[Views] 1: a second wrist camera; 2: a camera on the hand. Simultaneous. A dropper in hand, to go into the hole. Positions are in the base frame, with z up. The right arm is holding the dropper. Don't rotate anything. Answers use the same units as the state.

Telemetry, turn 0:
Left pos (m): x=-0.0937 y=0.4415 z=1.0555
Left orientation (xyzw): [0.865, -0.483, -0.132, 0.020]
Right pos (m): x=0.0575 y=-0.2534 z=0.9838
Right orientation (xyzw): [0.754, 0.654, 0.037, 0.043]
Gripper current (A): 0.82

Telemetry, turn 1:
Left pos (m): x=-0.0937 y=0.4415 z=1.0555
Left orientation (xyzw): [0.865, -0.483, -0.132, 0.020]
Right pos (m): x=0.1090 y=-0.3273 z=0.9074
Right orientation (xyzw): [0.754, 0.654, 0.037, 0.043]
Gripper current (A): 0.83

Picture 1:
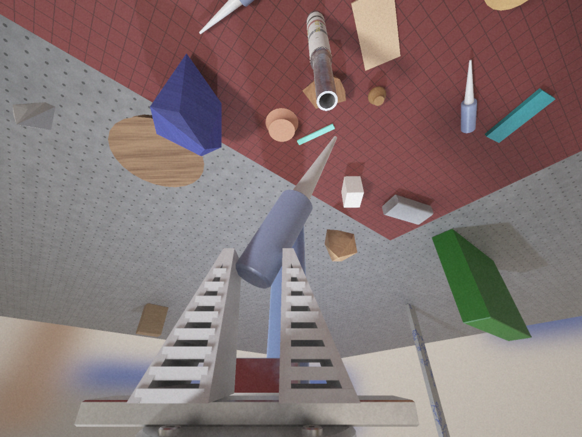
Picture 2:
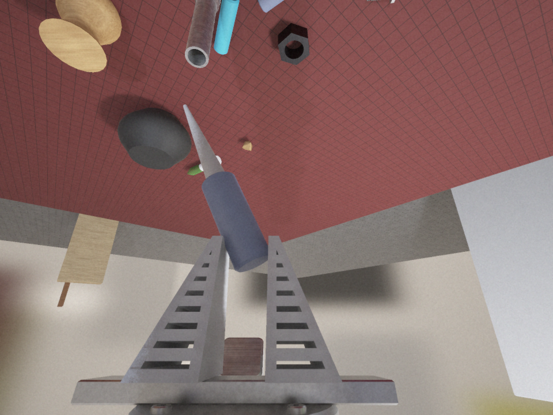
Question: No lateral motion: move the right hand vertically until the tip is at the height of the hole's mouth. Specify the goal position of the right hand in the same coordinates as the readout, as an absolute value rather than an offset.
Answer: x=0.1090 y=-0.3273 z=0.8693
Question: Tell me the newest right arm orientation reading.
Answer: [0.754, 0.654, 0.037, 0.043]
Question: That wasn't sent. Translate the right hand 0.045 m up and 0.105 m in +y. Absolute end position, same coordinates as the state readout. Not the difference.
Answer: x=0.1090 y=-0.2223 z=0.9524
